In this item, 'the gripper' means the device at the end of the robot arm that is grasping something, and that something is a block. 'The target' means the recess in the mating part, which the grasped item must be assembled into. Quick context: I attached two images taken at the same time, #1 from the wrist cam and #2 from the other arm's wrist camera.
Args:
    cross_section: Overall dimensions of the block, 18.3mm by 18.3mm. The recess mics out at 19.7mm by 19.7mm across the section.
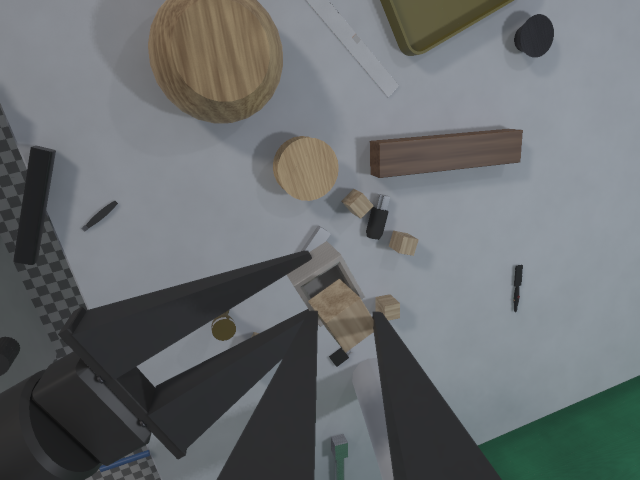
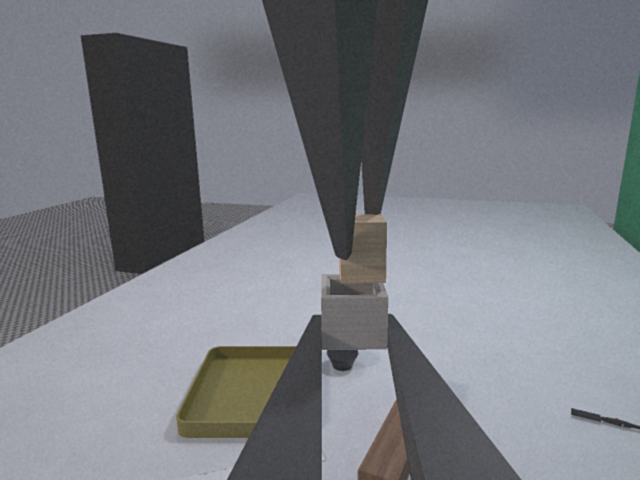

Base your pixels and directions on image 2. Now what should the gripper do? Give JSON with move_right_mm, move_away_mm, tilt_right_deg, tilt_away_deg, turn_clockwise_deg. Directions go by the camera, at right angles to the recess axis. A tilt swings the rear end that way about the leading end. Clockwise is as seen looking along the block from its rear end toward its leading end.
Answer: {"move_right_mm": -3.7, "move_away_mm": 2.3, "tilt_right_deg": 0, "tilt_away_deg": -3, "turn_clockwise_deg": 1}
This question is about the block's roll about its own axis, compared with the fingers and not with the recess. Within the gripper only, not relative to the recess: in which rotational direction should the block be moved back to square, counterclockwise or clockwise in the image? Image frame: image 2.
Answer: Clockwise
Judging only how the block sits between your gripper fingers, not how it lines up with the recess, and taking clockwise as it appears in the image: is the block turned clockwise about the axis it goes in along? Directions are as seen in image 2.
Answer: No
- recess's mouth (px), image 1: (330, 291)
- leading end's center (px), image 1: (332, 303)
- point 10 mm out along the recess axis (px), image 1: (337, 300)
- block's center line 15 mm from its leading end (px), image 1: (344, 316)
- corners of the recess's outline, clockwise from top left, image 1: (304, 287), (338, 265), (356, 295), (323, 317)
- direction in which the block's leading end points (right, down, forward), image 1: [-0.32, -0.25, 0.91]
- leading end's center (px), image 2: (361, 276)
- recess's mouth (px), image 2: (352, 284)
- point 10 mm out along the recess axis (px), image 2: (352, 262)
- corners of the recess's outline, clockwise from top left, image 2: (329, 276), (373, 276), (378, 293), (330, 293)
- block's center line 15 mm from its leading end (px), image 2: (361, 242)
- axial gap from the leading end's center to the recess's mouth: 4.5 mm
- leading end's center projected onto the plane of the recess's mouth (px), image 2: (361, 286)
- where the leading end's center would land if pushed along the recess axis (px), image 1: (329, 300)
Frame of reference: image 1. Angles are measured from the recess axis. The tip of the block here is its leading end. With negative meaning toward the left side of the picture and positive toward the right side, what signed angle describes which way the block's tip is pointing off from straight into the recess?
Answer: -3°
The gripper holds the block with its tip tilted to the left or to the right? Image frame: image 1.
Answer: The tip is tilted to the left.
